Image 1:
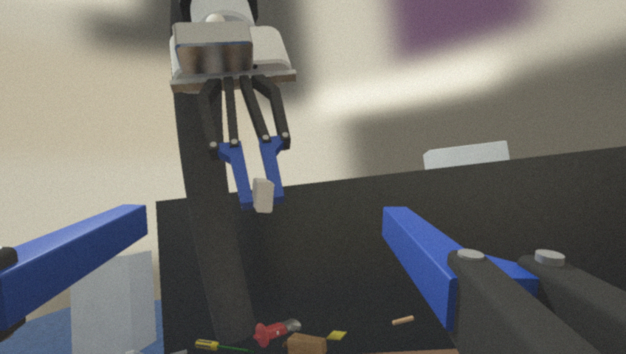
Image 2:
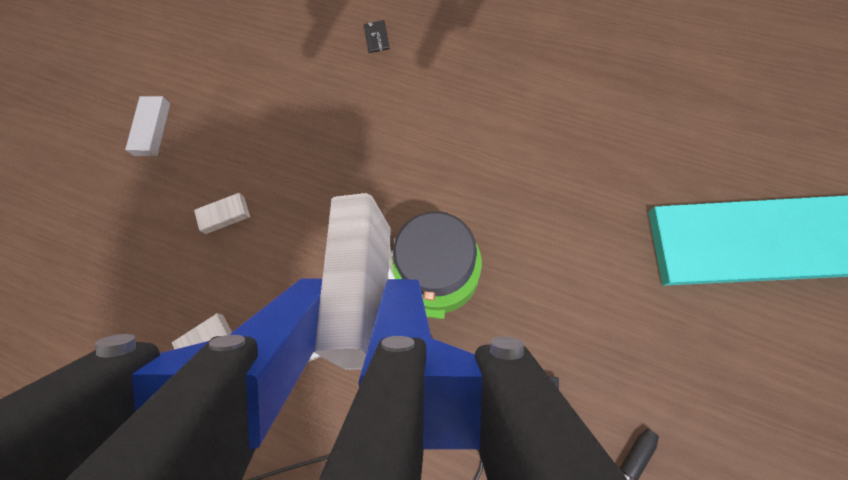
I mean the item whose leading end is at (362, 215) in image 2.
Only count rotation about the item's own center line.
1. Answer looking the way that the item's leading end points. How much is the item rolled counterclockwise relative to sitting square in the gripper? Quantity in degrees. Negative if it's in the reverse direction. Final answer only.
13
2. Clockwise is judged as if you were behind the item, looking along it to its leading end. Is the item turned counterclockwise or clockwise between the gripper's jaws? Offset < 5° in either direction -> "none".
counterclockwise
